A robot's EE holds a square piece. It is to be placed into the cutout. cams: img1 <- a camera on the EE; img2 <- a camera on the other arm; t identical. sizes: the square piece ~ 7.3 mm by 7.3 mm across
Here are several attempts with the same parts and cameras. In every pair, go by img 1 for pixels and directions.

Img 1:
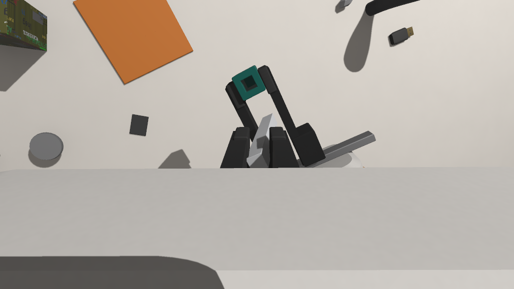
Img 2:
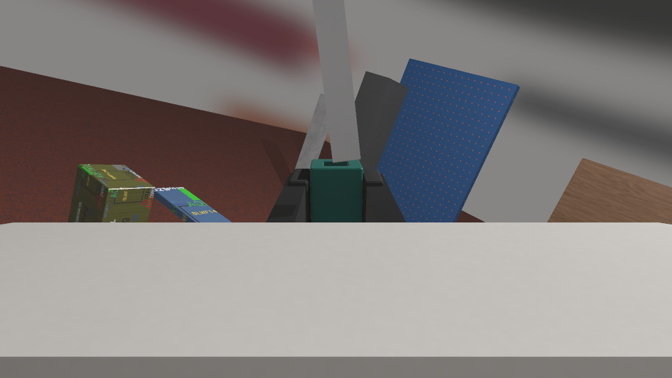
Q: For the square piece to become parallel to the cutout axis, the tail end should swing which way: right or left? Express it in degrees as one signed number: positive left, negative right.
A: -7
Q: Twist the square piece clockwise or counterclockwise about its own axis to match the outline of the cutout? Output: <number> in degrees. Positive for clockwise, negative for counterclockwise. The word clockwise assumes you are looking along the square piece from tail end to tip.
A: 0
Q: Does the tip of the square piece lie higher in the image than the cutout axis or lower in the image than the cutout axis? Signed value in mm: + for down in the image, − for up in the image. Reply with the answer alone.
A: +23.1
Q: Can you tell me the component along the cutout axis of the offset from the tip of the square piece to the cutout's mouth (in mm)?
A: 6.5

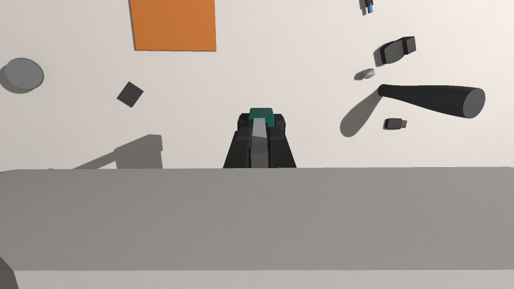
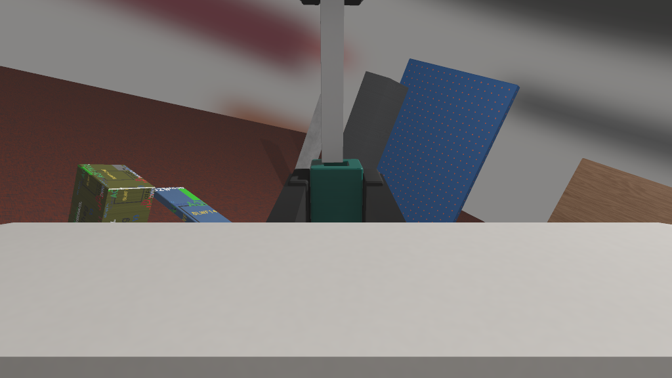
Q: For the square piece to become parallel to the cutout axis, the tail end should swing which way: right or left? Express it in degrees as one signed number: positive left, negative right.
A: 0
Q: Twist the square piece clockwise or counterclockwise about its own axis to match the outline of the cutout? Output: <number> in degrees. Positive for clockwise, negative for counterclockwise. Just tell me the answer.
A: +2
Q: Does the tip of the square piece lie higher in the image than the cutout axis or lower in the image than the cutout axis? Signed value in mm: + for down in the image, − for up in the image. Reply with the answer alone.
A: -4.0
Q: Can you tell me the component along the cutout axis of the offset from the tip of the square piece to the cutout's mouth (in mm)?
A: 0.2

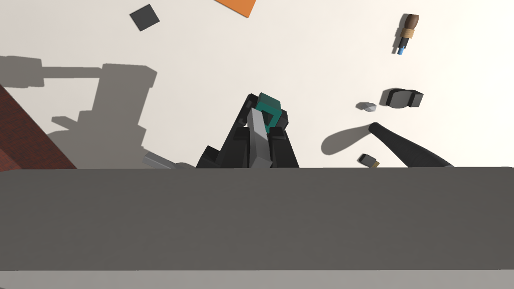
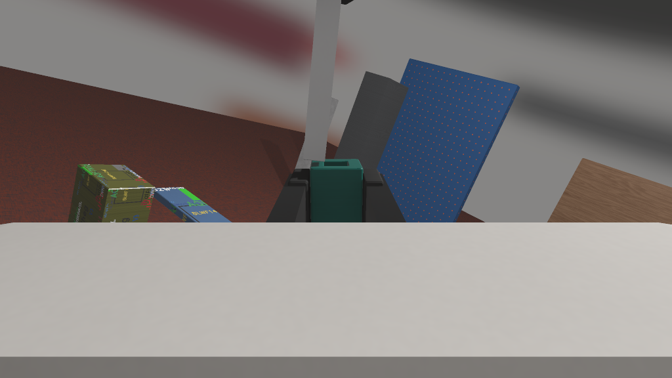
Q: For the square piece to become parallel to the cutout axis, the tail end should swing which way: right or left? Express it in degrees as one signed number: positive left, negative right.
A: +6
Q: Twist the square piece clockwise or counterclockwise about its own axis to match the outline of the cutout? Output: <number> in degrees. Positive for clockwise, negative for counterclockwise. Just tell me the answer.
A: -1
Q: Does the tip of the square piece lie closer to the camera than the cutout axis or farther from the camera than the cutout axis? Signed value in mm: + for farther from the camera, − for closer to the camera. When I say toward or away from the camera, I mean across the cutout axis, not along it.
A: -1.8
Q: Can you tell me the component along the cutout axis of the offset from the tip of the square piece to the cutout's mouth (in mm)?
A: 1.7

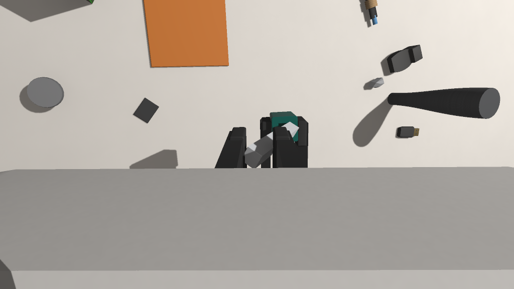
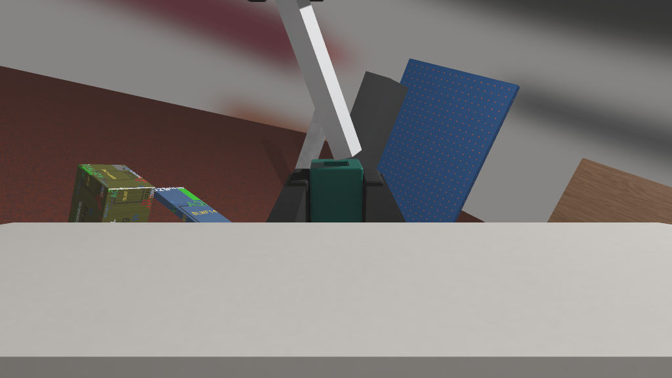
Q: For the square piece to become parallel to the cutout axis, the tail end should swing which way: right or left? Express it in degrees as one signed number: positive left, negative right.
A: -20
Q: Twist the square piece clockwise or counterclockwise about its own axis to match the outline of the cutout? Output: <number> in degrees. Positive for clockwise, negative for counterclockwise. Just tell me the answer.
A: -33
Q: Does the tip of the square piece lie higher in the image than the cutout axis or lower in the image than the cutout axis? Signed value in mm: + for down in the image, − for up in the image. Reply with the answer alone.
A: -0.7
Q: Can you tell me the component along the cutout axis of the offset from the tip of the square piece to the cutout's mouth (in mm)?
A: 2.6

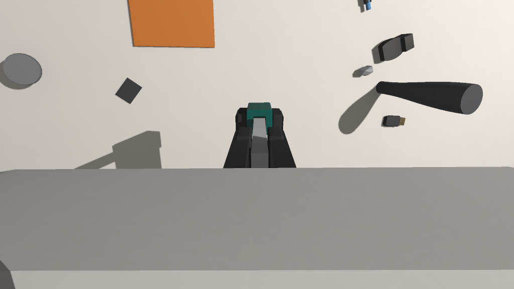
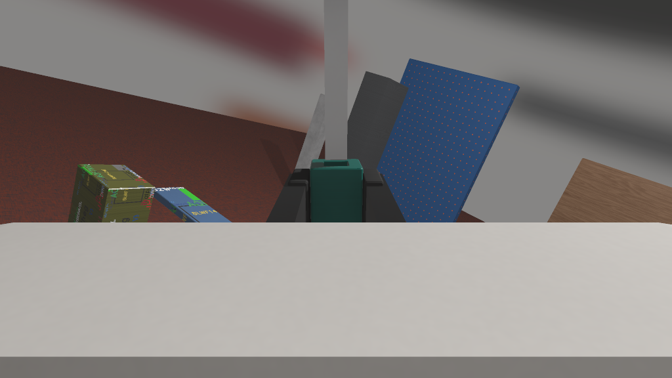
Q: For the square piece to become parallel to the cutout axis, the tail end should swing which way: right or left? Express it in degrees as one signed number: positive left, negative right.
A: 0
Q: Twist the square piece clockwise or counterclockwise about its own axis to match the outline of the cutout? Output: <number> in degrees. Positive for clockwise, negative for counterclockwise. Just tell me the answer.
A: 0
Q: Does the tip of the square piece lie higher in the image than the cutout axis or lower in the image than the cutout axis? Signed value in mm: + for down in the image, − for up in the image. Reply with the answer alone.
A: 0.0
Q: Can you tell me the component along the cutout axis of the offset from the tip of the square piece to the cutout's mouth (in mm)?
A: 1.8

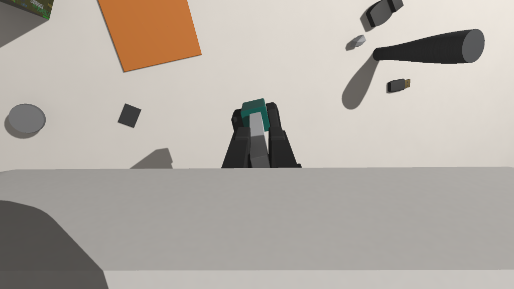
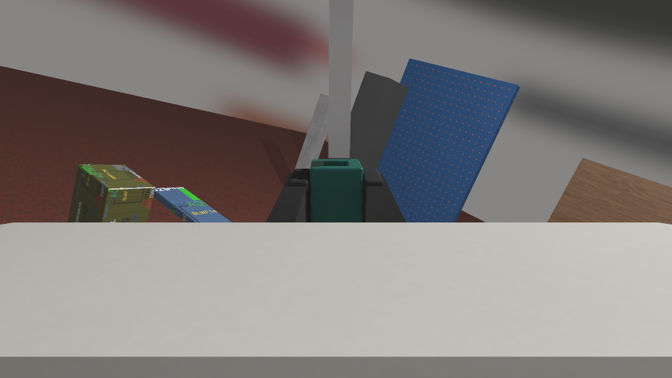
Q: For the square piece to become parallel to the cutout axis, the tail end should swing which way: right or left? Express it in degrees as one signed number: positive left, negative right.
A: +1
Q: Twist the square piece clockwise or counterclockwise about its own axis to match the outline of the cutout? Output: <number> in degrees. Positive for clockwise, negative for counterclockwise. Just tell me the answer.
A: -1
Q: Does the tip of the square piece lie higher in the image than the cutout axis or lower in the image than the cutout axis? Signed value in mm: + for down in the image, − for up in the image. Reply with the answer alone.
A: -2.8
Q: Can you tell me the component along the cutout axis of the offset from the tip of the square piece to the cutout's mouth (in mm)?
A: 2.2
